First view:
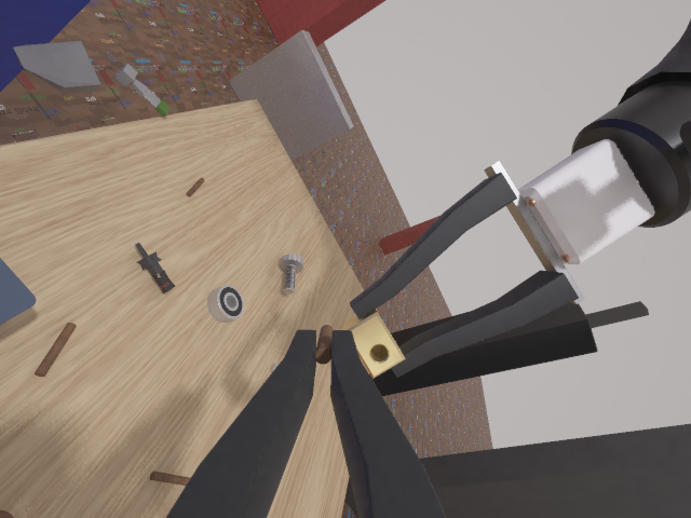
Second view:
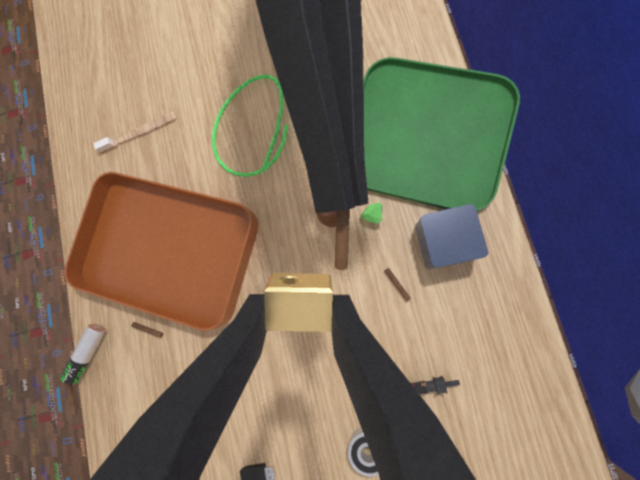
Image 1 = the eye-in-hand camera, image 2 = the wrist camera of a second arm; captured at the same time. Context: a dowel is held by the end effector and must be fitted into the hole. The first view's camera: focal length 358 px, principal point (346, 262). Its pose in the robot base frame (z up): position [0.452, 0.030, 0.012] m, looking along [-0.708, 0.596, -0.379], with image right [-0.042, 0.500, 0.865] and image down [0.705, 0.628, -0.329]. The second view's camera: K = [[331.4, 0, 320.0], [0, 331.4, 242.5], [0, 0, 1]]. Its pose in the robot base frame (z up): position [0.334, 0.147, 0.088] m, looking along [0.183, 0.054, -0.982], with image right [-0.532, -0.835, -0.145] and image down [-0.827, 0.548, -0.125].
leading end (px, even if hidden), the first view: (326, 331)
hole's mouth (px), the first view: (379, 353)
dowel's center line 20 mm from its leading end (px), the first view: (325, 341)
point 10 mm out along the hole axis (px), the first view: (381, 360)
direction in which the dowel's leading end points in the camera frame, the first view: [-0.02, -0.05, 1.00]
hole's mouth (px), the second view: (289, 279)
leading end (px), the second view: (341, 268)
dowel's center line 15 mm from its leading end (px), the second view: (342, 238)
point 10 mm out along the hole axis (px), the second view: (289, 258)
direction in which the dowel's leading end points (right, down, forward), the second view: [-0.02, 0.96, 0.26]
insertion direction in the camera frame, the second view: [-0.02, 0.96, 0.26]
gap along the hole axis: 0.2 mm
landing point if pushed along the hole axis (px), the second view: (341, 268)
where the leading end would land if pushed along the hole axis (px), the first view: (326, 330)
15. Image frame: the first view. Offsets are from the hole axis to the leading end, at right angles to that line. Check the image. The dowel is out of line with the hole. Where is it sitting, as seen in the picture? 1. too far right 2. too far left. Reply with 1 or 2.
2
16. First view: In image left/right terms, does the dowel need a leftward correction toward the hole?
No
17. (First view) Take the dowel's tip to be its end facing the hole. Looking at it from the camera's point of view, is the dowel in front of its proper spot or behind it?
front
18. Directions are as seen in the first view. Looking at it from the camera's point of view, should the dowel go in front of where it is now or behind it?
behind
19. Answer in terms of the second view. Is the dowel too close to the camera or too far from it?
Too far
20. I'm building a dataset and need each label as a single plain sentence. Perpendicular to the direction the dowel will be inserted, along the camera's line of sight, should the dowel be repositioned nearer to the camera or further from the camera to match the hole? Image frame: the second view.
It should be repositioned nearer to the camera.
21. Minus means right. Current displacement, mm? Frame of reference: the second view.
-24.0 mm
